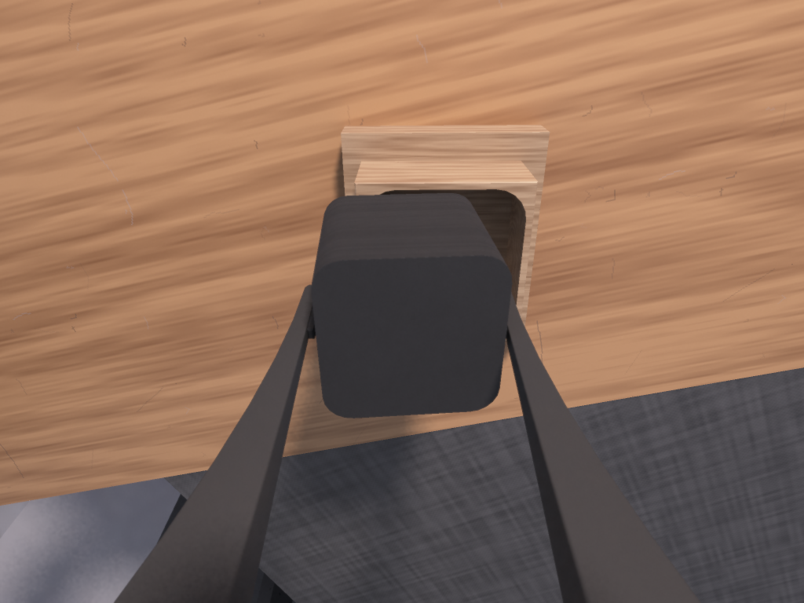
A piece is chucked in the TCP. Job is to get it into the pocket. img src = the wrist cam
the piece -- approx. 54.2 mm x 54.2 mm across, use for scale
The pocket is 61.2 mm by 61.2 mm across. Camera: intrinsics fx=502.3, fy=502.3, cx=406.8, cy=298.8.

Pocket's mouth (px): [443, 265]
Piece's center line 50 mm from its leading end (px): [411, 338]
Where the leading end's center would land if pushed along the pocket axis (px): [400, 255]
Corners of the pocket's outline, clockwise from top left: [362, 190], [529, 189], [513, 330], [369, 331]
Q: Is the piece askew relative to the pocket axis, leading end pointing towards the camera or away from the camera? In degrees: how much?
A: Towards, 1°
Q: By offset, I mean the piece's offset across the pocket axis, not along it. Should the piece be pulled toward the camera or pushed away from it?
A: pushed
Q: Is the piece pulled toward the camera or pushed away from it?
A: pulled
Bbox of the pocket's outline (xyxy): [362, 189, 529, 331]
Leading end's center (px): [400, 264]
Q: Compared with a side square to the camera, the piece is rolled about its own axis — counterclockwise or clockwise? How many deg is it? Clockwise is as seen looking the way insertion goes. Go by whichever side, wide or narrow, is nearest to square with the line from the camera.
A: Clockwise, 8°
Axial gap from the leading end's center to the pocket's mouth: 8 mm
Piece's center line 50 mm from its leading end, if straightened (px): [398, 337]
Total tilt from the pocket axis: 5°
